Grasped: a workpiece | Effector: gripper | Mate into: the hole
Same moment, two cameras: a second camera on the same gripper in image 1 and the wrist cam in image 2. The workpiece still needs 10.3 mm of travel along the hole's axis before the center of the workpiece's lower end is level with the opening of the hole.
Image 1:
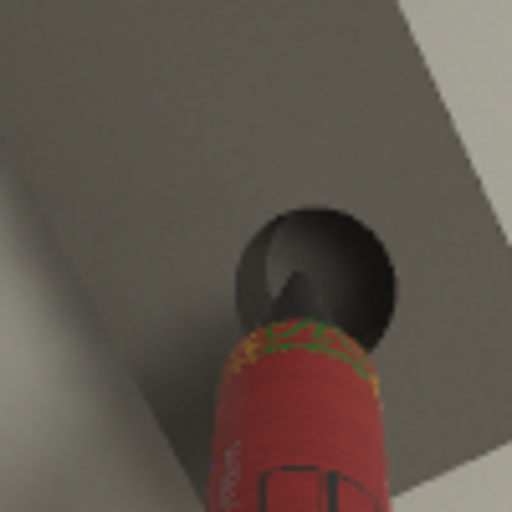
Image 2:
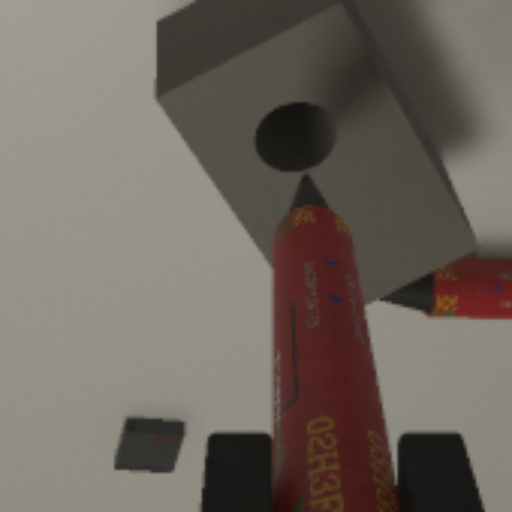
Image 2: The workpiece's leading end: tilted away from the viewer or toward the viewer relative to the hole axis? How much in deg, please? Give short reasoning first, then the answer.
If it were straight, the workpiece would be seen about 42° from end-on
It's seen about 24° from end-on
Its back end leans 42 - 24 = 18° toward the viewer, so its leading end points away from the viewer
Answer: 18° away
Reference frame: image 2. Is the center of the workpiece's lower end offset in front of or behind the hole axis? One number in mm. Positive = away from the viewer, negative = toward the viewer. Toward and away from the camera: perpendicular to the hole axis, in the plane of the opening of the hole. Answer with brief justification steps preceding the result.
Leading end at (306, 176), hole at (296, 137)
Gap along the axis ≈ 10.3 mm
Pushed straight in, it lands at (299, 146)
Its miss has a component of 9.9 px away from the viewer
Scale that way ≈ 3.35 px/mm
Offset = 9.9 / 3.35 = 3.0 mm
Answer: 3.0
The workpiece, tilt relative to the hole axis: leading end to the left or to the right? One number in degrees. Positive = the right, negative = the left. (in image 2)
3
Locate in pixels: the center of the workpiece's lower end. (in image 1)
(298, 276)
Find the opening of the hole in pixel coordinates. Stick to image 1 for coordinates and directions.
(315, 291)
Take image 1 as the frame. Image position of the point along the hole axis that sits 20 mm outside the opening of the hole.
(296, 310)
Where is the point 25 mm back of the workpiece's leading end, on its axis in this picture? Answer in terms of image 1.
(298, 370)
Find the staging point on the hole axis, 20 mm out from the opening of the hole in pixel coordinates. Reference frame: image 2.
(308, 197)
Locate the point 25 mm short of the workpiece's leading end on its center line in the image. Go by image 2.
(311, 231)
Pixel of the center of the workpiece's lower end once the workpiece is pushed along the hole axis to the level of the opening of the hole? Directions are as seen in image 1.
(307, 268)
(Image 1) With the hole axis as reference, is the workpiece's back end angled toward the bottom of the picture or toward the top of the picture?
Down
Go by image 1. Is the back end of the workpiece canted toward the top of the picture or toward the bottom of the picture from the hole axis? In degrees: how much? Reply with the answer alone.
17° down
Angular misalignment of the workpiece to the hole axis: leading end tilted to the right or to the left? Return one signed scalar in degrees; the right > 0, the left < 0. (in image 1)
-6
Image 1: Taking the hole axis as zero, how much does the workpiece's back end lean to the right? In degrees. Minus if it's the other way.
6
